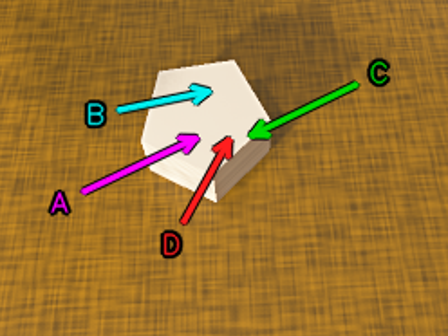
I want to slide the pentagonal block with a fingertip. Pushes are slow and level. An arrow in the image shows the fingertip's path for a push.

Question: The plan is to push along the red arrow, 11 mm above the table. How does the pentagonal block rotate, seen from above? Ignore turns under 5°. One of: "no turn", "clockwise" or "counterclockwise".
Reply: counterclockwise
